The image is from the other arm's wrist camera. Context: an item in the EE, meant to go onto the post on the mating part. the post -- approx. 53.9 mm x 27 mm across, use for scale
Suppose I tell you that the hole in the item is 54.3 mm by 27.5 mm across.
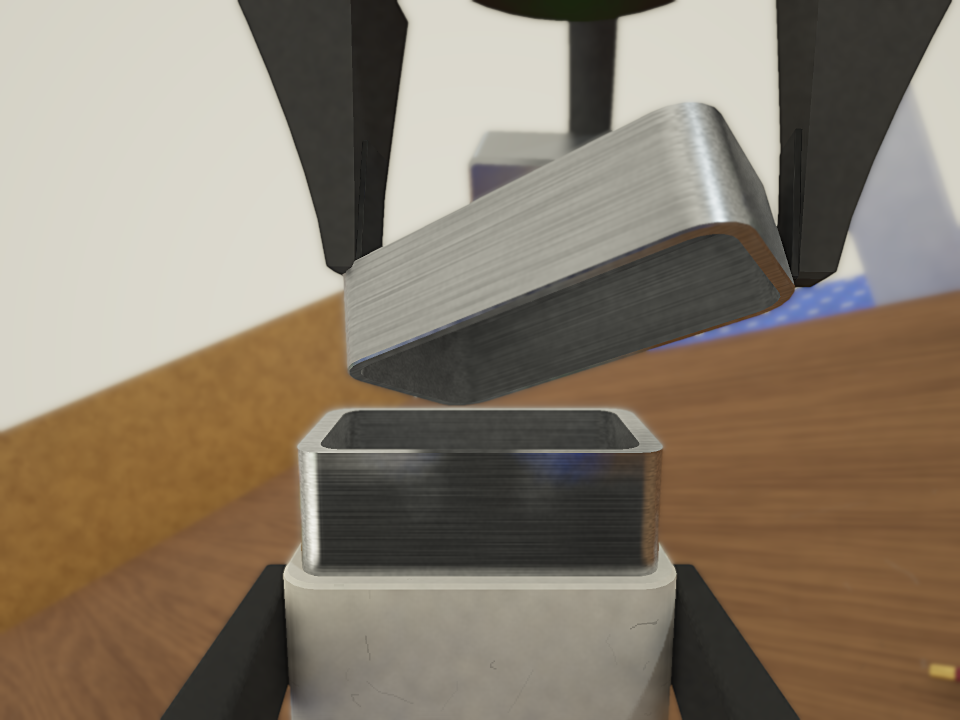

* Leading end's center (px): [560, 339]
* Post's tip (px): [480, 427]
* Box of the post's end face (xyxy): [289, 407, 670, 452]
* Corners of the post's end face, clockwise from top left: [330, 407], [629, 407], [670, 452], [289, 452]
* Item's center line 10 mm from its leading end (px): [549, 274]
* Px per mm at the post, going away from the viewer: 1.7
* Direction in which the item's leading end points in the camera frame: [0.11, 0.93, -0.35]
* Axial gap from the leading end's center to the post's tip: 16.2 mm
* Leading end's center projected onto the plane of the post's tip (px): [558, 452]
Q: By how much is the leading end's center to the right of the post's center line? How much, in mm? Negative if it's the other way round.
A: 11.8
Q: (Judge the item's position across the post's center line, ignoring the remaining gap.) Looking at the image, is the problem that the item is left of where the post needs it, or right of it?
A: It's right of it.
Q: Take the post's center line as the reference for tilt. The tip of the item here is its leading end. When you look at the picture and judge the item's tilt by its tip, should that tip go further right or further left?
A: The tip should go further left.
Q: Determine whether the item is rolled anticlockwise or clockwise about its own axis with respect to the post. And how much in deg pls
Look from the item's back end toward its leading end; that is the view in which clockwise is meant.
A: 34 degrees clockwise
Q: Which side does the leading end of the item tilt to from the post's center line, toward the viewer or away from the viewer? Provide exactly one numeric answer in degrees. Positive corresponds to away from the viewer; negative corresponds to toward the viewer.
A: -30
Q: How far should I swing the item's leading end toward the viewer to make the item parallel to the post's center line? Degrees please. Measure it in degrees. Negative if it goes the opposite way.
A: -30
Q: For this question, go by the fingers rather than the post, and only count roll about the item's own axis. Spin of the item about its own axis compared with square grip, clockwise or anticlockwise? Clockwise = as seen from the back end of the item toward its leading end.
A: Clockwise
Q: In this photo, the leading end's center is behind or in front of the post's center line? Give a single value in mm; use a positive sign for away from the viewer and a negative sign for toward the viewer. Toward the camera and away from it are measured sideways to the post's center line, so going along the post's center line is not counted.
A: -12.6
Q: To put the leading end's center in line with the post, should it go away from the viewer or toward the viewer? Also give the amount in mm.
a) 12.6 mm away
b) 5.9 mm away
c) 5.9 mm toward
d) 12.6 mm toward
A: a
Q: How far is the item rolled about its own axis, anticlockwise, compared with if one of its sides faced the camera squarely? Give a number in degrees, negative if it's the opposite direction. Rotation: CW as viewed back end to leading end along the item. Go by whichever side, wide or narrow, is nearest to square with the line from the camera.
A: -26
